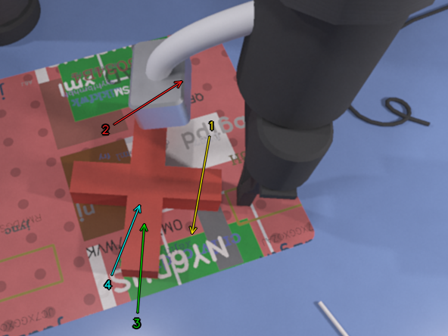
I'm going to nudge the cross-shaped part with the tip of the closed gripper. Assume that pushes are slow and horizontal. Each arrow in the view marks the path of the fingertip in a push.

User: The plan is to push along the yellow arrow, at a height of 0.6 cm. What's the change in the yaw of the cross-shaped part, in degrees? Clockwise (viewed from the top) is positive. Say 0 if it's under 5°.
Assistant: 42
